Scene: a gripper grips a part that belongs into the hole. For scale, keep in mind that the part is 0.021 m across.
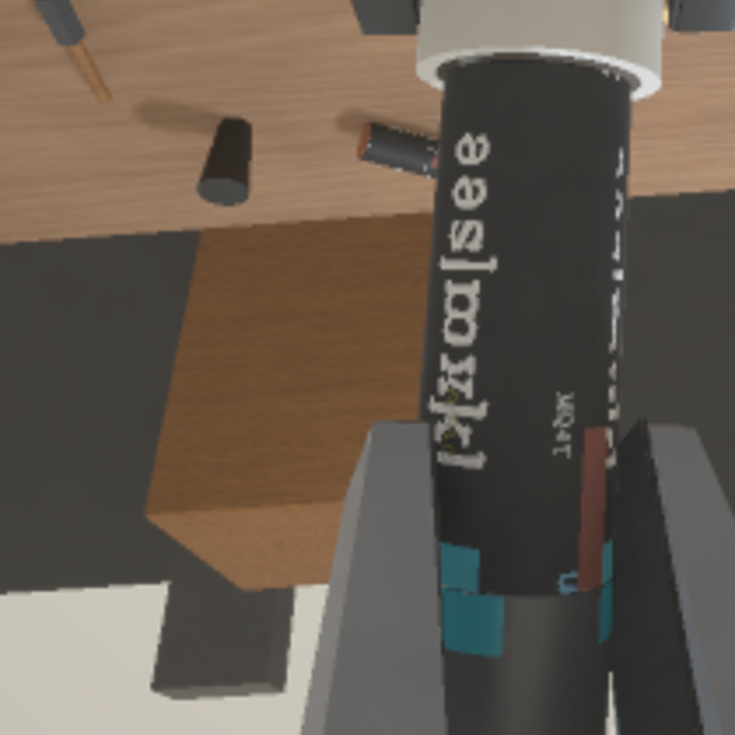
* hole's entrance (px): (538, 80)
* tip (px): (538, 81)
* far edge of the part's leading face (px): (537, 101)
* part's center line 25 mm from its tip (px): (525, 309)
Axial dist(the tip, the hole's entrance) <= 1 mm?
yes
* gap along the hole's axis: 0 mm
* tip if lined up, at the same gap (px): (538, 81)
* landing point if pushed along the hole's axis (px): (538, 80)
